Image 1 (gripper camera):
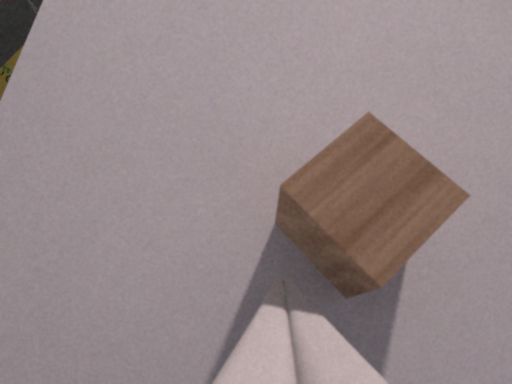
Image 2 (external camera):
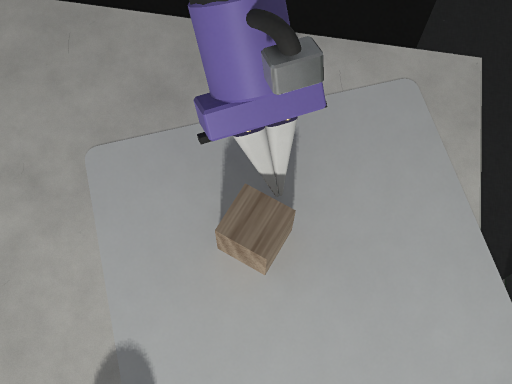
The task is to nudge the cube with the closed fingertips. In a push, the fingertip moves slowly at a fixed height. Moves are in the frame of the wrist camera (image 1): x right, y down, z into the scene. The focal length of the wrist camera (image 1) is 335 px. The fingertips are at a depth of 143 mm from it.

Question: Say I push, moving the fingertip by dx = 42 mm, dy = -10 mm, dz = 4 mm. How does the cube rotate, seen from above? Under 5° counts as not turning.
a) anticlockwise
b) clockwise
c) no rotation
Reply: a

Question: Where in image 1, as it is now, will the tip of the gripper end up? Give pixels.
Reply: (378, 255)

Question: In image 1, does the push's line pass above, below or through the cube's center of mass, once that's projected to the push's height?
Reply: Below it
